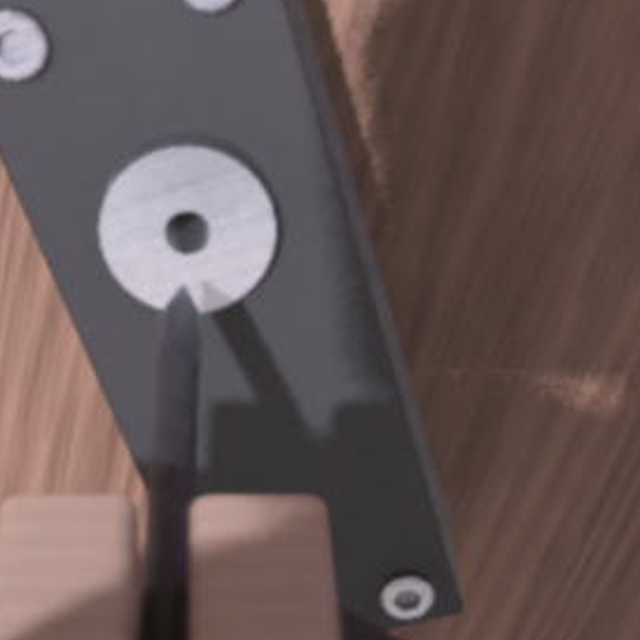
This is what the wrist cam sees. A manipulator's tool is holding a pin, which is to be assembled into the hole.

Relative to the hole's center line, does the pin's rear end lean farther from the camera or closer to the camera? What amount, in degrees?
4 deg farther
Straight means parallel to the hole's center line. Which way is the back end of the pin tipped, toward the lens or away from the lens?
Away from the lens
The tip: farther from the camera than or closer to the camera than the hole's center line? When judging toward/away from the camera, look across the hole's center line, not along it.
Farther
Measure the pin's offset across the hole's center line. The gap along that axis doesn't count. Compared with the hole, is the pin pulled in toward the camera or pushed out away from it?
Pushed out
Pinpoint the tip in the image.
x=182, y=287
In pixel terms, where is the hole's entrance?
x=187, y=233
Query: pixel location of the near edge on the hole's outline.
x=188, y=211
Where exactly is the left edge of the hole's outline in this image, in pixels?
x=164, y=231
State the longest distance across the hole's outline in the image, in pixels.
46
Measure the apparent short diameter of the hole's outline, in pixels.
43
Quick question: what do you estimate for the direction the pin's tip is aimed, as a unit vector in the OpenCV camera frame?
[0.02, -0.70, 0.72]
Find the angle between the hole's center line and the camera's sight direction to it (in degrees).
25
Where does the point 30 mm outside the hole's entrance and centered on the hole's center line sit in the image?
x=175, y=402
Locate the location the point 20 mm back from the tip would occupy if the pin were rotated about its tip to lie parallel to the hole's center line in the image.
x=174, y=403
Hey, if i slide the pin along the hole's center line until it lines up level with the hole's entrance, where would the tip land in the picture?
x=185, y=251
